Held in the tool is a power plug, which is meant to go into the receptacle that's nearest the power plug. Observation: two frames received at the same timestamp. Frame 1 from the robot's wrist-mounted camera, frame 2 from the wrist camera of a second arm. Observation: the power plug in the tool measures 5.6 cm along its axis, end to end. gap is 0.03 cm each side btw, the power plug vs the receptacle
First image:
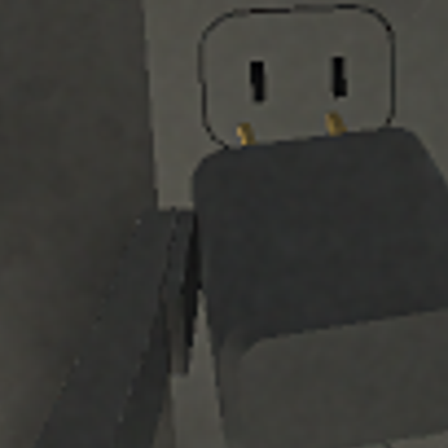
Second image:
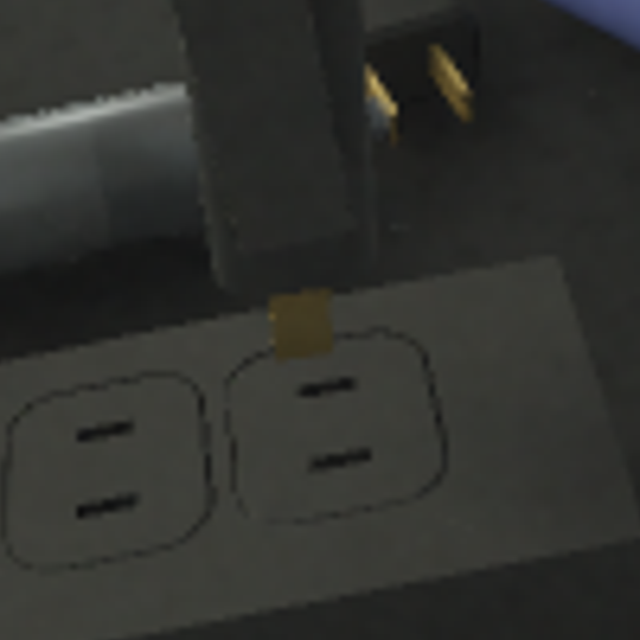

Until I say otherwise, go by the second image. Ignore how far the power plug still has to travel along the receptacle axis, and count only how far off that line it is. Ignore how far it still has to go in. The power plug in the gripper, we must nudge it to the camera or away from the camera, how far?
To the camera, 2.0 mm.
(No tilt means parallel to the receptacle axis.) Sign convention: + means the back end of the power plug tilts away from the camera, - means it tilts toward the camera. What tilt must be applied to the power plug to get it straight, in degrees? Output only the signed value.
+7
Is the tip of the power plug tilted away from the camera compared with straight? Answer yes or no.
yes
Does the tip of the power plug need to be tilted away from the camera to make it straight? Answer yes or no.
no
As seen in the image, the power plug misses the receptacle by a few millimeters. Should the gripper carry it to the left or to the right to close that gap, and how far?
To the right, 1.5 mm
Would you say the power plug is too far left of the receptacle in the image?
Yes
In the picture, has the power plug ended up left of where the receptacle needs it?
Yes
